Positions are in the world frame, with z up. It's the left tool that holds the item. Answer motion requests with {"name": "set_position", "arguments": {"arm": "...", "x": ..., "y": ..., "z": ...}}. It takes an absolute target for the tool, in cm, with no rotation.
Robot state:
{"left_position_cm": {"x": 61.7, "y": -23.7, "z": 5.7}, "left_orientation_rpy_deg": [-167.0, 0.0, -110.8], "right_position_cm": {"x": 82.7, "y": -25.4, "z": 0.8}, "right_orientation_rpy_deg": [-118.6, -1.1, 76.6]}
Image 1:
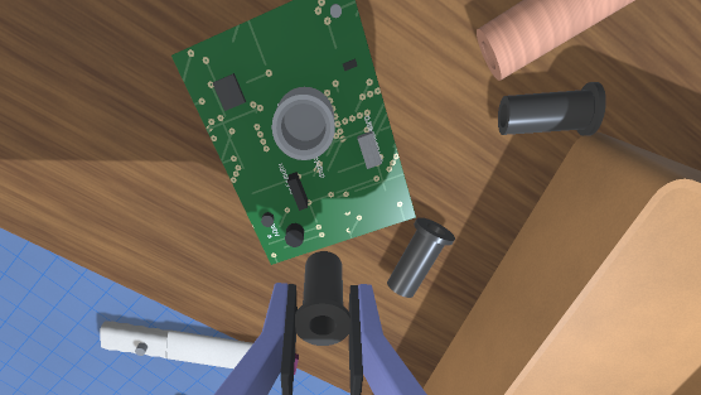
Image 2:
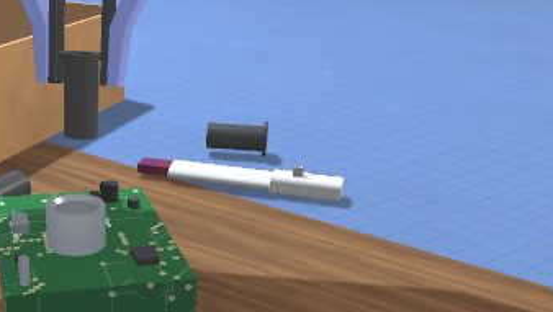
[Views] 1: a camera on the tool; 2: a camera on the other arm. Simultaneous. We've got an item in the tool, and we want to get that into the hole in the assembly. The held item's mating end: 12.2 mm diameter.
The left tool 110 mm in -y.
{"name": "set_position", "arguments": {"arm": "left", "x": 61.7, "y": -34.7, "z": 5.7}}
